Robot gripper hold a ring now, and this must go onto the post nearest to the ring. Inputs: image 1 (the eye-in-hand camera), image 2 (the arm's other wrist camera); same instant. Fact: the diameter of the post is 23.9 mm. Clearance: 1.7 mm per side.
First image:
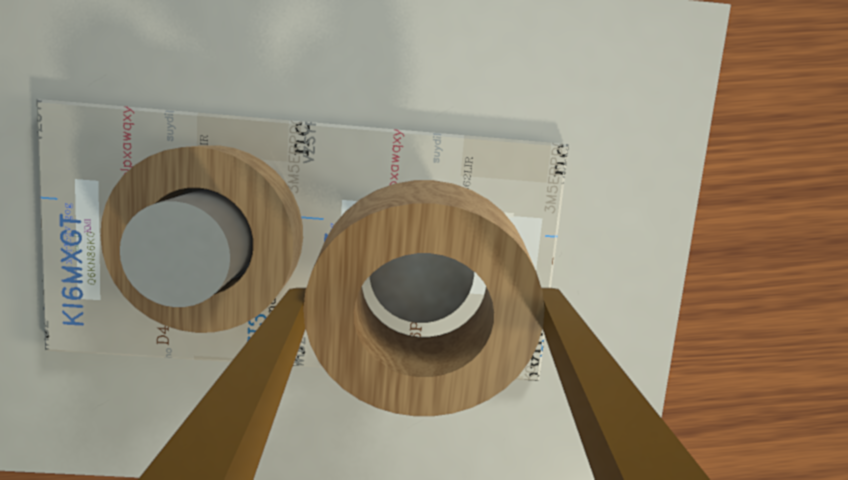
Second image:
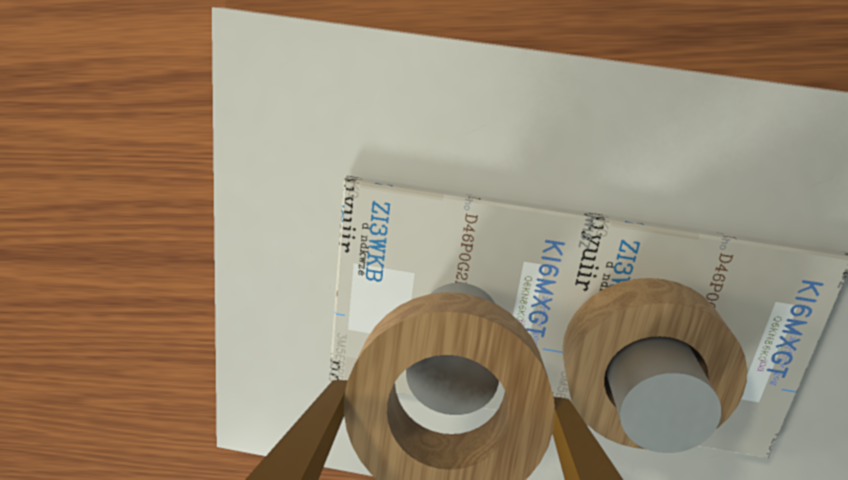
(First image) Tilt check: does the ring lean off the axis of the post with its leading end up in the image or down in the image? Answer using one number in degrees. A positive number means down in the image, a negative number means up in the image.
-11
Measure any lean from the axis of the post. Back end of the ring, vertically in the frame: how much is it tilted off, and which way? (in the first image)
11°, down
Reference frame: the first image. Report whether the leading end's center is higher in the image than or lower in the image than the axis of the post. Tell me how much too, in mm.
1.1 mm lower
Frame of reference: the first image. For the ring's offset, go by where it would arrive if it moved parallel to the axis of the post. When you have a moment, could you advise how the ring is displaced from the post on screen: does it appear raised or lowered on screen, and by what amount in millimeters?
Lowered, 1.1 mm
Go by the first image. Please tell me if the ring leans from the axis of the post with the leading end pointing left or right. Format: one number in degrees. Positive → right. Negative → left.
+2
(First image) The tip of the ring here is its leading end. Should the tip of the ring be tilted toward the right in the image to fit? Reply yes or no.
no
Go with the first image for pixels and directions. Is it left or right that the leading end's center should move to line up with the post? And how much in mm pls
0.3 mm left
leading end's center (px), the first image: [423, 282]
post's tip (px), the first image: [422, 272]
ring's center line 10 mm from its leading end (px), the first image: [423, 303]
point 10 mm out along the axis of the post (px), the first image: [423, 284]
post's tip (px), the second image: [452, 376]
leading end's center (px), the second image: [449, 382]
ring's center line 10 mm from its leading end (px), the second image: [448, 401]
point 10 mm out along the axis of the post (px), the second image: [448, 400]
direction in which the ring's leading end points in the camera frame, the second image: [0.07, -0.18, 0.98]
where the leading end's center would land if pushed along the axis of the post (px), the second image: [451, 372]
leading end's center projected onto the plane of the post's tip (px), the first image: [423, 277]
